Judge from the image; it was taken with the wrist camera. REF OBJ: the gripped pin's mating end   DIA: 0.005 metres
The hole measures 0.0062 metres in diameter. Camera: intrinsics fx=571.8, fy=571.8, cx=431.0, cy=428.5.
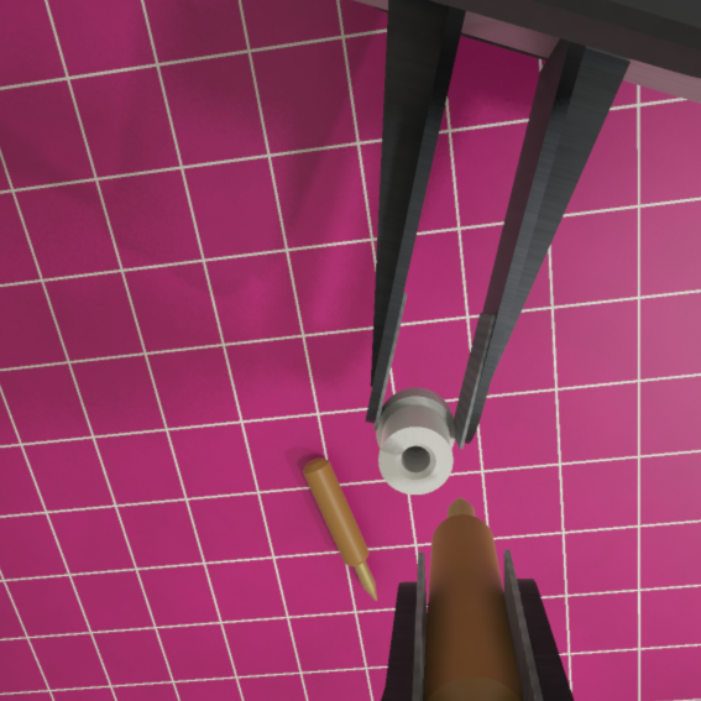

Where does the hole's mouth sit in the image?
(415, 461)

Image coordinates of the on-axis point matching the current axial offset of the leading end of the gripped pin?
(415, 481)

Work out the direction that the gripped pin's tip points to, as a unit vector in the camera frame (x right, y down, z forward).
[0.03, -0.24, 0.97]

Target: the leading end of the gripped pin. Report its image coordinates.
(460, 498)

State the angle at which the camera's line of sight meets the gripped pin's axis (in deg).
21 degrees

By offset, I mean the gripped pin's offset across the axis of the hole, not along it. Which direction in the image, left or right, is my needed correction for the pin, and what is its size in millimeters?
Left, 8.4 mm

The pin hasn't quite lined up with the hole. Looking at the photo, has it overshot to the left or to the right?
It has overshot to the right.

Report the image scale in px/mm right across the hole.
4.8

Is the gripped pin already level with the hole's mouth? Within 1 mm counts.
no

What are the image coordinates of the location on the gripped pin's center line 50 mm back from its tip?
(469, 656)

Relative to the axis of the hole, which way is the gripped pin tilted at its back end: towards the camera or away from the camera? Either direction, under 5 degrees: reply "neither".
towards

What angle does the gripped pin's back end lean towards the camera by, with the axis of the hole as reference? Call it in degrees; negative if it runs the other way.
8

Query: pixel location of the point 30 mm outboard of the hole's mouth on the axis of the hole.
(415, 539)

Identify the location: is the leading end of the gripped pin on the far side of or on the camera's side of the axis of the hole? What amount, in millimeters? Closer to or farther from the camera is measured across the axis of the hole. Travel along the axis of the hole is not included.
far side, 4.4 mm

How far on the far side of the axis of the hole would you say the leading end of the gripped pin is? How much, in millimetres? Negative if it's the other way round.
4.4

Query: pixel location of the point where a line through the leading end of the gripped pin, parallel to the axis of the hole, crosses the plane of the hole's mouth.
(456, 477)

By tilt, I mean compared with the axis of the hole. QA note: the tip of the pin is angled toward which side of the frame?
Right

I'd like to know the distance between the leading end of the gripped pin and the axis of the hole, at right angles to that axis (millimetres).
9.5 mm
